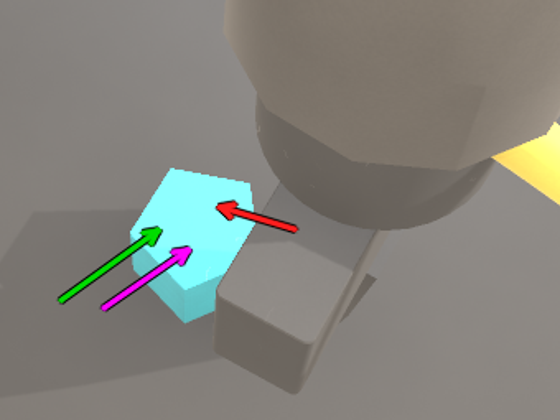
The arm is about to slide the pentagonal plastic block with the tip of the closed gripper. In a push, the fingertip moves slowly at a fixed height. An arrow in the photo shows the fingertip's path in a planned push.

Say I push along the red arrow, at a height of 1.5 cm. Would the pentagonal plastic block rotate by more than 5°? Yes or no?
Yes
